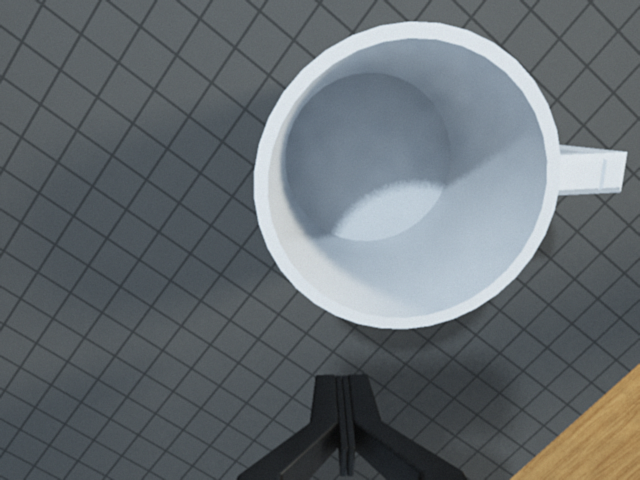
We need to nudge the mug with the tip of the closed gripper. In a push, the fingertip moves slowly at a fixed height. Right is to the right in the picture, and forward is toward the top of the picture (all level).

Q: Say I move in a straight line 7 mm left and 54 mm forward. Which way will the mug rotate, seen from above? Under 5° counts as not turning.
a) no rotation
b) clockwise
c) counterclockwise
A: b

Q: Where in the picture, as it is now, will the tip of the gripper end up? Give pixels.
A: (322, 238)

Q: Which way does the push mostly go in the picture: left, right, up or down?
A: up

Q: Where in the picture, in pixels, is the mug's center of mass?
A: (394, 168)

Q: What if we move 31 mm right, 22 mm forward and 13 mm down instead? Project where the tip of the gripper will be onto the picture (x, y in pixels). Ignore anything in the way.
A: (424, 314)
